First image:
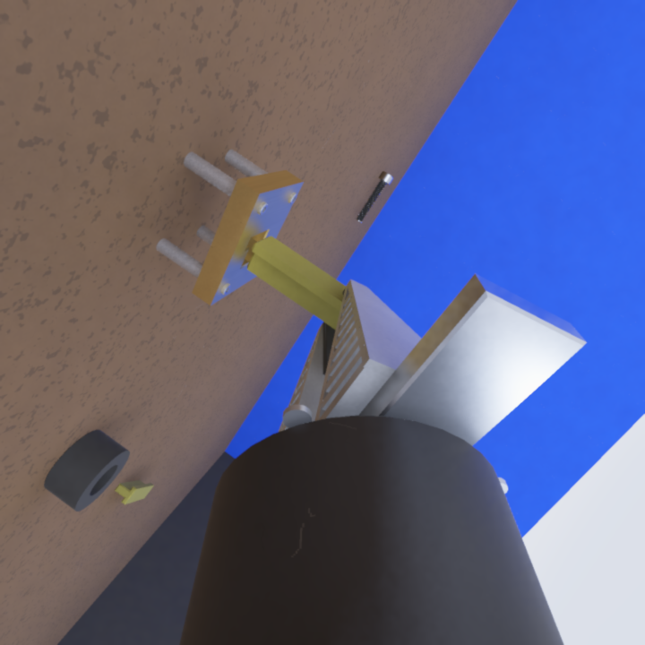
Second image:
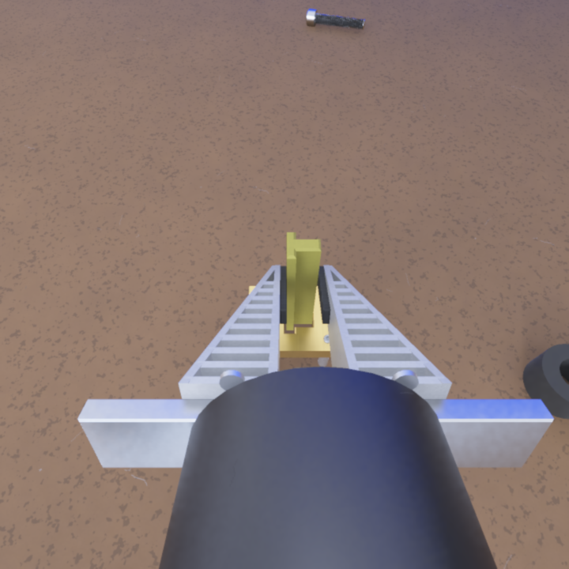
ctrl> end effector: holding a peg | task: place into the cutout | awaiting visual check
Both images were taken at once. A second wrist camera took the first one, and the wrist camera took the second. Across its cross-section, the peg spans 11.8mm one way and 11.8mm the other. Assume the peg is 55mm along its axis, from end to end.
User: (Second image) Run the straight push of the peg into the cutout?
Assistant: Yes. It's lined up and straight, so push it straight in.
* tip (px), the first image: (255, 252)
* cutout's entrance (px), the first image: (252, 250)
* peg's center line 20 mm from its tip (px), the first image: (302, 284)
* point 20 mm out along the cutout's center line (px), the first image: (300, 282)
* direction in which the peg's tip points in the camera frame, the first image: [-0.82, -0.56, 0.06]
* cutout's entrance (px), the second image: (298, 320)
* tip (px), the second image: (298, 319)
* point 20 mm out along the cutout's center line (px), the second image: (300, 297)
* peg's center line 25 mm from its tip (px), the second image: (300, 290)
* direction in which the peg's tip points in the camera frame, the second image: [0.00, 0.56, 0.83]
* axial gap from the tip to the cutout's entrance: 1 mm
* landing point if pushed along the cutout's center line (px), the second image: (298, 320)
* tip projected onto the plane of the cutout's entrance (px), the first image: (252, 250)

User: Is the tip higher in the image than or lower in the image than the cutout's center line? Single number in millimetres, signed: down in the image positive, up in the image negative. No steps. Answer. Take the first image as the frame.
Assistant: 0
